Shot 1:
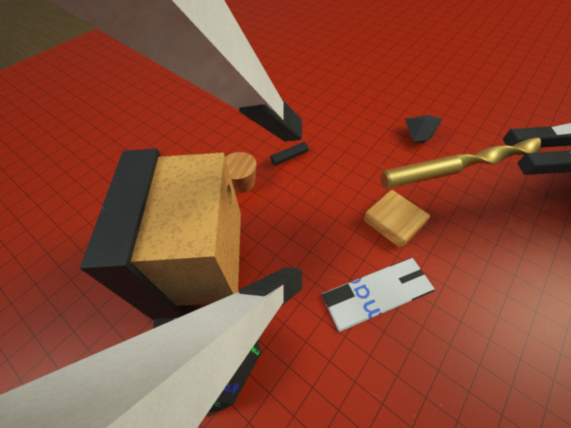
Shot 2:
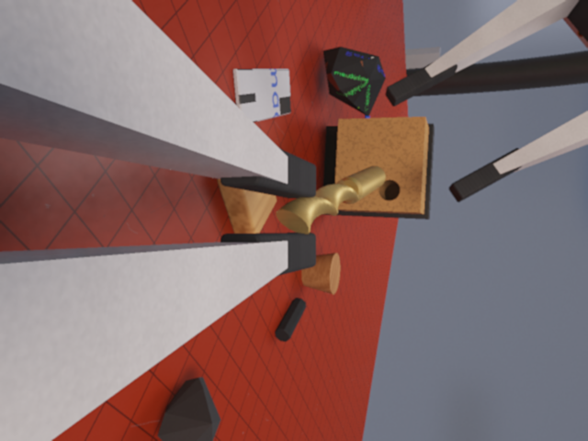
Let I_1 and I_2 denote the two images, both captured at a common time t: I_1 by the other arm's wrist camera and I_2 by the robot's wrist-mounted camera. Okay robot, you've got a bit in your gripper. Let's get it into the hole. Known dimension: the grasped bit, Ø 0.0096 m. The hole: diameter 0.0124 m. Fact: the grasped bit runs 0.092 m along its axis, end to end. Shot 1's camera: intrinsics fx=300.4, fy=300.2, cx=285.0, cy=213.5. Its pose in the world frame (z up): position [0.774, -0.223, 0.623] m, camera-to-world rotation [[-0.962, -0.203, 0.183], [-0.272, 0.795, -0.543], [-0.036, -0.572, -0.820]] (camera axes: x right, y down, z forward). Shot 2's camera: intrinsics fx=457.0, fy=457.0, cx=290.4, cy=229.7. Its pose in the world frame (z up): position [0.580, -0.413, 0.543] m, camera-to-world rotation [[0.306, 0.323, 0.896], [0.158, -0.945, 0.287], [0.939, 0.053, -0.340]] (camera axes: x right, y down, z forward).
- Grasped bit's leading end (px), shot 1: (384, 180)
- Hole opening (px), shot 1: (229, 196)
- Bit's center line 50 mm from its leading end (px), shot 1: (470, 160)
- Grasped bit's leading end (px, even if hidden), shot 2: (374, 176)
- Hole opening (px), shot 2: (389, 190)
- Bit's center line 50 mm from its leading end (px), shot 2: (340, 195)
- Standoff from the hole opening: 77.1 mm
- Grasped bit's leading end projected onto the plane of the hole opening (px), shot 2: (396, 191)
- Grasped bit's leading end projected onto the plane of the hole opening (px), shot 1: (228, 190)

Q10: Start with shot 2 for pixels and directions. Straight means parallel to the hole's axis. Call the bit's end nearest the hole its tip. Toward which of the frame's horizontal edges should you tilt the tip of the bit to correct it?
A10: Toward the bottom edge

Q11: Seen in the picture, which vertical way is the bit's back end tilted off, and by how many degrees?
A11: Down, 13.0°

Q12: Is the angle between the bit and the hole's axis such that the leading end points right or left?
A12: Right

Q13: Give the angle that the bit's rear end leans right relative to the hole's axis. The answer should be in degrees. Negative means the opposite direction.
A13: -3.4

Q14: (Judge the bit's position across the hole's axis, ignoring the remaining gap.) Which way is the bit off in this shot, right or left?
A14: It's off to the right.

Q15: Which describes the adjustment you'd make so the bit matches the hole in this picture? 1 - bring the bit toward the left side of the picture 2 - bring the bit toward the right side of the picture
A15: 1

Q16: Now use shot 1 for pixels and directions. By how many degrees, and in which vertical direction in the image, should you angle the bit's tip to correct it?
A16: 8.4° up

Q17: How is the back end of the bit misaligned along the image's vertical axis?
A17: Tilted up
